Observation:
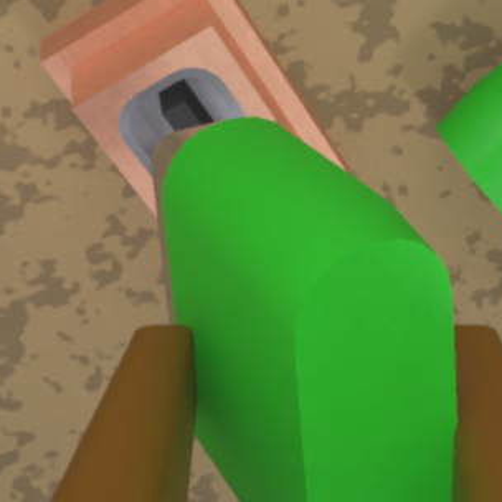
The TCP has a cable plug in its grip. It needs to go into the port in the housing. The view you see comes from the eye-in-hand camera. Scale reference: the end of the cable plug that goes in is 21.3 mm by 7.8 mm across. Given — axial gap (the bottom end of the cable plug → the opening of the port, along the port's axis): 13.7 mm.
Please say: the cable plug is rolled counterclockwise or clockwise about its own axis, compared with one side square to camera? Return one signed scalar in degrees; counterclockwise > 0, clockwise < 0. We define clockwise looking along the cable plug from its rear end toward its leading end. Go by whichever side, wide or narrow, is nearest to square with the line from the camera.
-33

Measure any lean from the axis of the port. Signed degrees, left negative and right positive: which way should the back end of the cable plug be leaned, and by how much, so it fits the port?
-16°

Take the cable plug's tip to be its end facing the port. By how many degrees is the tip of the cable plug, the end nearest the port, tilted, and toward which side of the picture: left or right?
16° to the left

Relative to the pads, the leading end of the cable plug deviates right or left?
Left

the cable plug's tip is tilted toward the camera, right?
no

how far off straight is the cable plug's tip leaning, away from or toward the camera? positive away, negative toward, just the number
+7°

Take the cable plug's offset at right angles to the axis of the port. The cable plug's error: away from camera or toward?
Toward the camera.

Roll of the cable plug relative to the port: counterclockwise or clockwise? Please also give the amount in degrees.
Clockwise, 28°

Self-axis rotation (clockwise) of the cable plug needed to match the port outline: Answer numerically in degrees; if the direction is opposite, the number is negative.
-28

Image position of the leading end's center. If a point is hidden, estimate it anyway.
(207, 249)

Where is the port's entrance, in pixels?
(222, 178)

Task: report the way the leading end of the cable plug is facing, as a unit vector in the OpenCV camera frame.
[-0.45, -0.22, 0.87]

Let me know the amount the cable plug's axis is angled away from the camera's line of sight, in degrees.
32°

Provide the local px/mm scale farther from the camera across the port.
9.2

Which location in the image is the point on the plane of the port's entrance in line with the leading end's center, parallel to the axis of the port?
(189, 163)

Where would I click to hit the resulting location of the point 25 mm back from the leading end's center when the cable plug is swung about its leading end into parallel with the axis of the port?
(254, 481)
